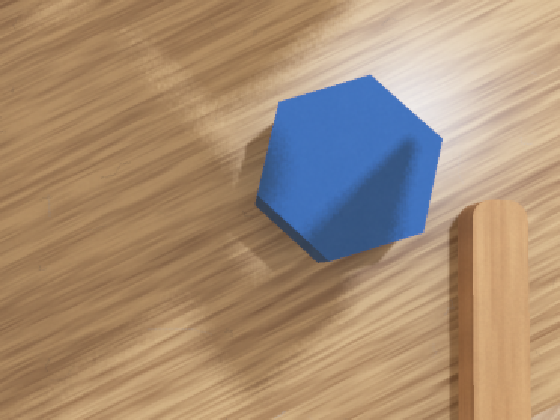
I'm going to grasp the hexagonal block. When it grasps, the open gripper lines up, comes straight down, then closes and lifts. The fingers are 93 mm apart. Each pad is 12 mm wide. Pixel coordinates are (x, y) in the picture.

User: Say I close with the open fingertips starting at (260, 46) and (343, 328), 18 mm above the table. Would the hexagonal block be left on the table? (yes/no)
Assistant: no
